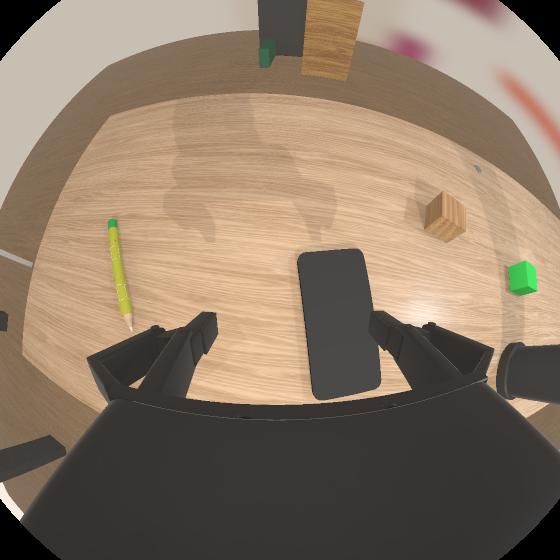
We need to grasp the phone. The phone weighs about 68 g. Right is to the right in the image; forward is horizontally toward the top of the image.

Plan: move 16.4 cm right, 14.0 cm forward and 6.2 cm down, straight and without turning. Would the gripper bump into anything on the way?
Yes

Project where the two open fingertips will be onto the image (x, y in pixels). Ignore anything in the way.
(391, 194) and (446, 205)

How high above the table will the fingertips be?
2.2 cm

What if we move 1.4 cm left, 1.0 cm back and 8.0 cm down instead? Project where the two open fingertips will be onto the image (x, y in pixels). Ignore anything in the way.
(225, 335) and (321, 336)

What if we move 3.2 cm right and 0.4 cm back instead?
(271, 331) and (411, 325)

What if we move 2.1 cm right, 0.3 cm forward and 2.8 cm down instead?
(257, 320) and (379, 317)

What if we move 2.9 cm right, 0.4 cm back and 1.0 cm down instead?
(267, 332) and (400, 326)
